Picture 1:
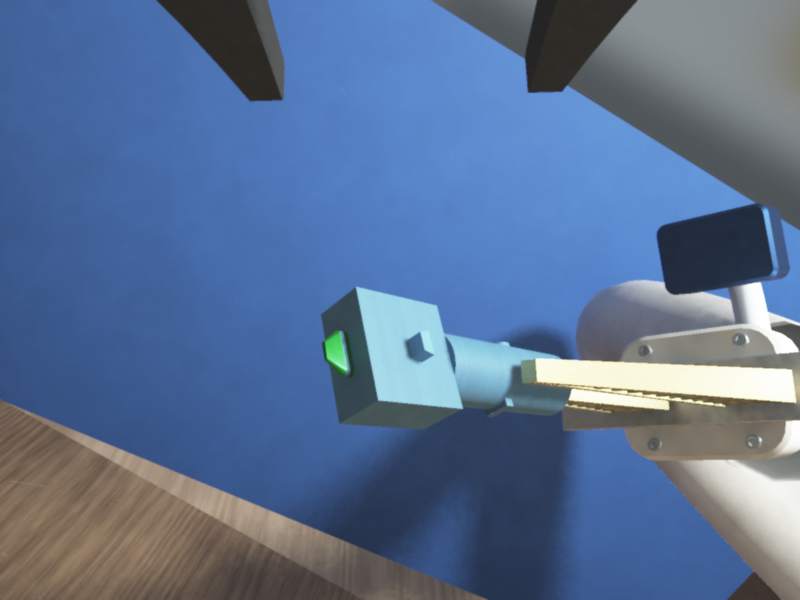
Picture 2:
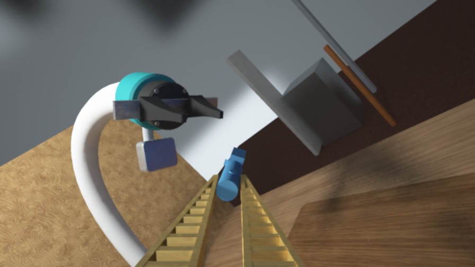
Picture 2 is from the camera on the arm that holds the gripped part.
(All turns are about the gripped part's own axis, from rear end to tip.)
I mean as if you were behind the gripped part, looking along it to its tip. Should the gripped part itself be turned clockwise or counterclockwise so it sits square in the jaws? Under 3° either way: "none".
Counterclockwise
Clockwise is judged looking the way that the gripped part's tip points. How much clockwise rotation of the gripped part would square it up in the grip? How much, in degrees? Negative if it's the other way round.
-18
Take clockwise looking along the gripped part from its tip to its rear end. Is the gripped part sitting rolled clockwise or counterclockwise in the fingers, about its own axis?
Counterclockwise
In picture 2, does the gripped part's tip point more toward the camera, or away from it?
Away
